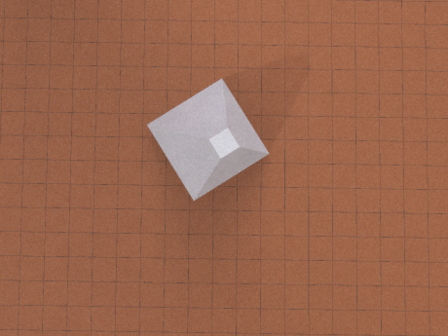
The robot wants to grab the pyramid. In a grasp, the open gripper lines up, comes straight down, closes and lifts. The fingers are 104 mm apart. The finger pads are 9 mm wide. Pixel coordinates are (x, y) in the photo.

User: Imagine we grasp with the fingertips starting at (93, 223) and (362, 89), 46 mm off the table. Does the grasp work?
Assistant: Yes
